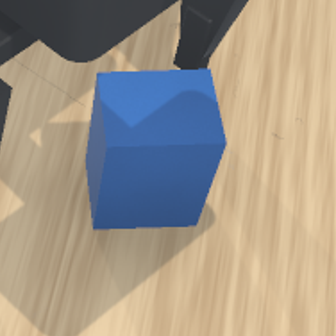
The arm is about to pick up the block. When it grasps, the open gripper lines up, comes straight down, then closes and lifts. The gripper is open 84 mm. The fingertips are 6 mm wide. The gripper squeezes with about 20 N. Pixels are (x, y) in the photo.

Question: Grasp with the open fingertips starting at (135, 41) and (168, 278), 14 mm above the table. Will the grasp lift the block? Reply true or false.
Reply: true
